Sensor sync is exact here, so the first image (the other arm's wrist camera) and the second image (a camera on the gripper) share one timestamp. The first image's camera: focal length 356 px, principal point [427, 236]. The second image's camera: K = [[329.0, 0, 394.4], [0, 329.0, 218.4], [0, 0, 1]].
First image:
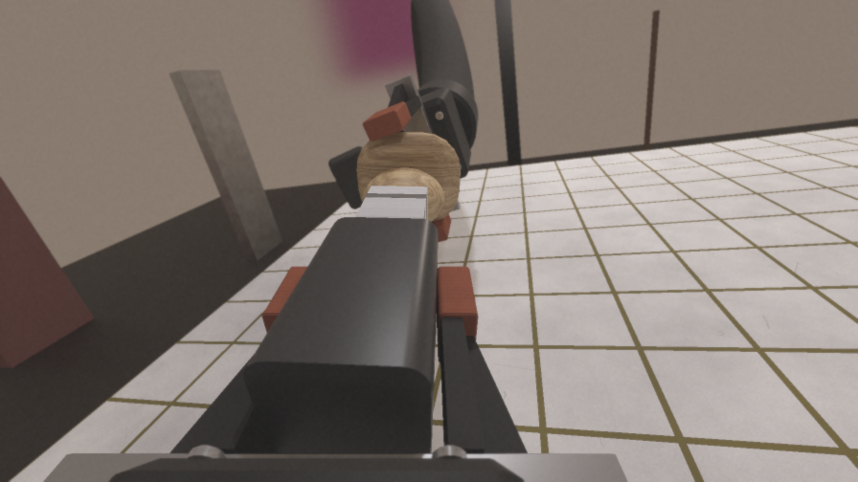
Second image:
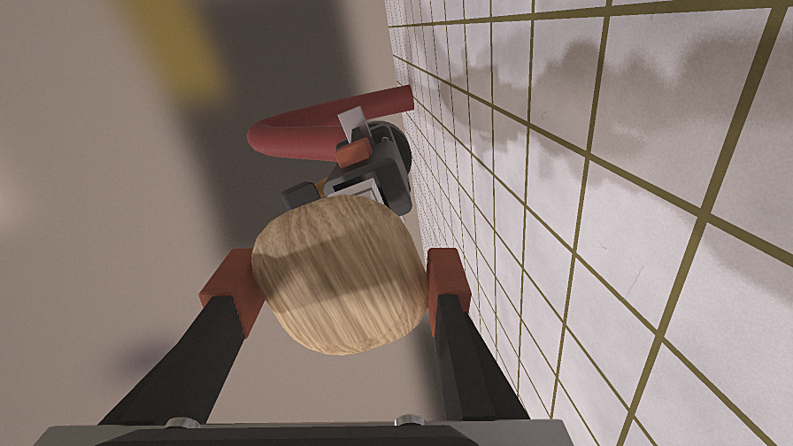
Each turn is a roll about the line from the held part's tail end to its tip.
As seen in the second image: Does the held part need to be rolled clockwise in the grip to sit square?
Yes
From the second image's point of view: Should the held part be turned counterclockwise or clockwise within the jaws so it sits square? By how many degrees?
21° clockwise
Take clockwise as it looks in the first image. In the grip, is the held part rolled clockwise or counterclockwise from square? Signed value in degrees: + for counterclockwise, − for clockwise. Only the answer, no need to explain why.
-21
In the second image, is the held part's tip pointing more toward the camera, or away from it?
Away
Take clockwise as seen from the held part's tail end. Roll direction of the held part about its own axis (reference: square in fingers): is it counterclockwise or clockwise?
Counterclockwise
